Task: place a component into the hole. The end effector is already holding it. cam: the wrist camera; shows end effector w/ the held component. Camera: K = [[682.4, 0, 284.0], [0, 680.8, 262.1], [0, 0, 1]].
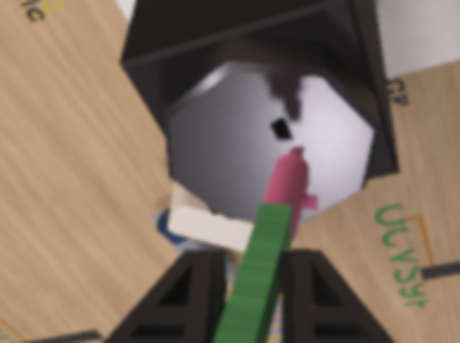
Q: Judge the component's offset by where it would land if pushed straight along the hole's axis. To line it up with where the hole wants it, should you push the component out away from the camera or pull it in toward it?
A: Pull in

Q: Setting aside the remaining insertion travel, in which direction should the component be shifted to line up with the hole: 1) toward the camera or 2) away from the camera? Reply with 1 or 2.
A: 1

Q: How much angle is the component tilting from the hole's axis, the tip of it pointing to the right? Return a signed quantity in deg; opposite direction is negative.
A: 9

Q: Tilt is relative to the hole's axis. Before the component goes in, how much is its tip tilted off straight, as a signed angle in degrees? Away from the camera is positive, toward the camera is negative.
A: +12°

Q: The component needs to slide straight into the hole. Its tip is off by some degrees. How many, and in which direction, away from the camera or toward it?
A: 12 degrees, away from the camera.

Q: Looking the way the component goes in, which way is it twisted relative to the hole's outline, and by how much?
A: Clockwise, 19°

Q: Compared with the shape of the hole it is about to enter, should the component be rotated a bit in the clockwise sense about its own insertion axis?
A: No
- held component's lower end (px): (297, 157)
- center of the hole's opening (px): (281, 130)
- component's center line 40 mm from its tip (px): (256, 295)
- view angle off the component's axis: 31°
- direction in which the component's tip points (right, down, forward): [0.16, -0.62, 0.76]
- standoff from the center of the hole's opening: 6.1 mm
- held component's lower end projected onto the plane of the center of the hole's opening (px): (297, 135)
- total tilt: 15°
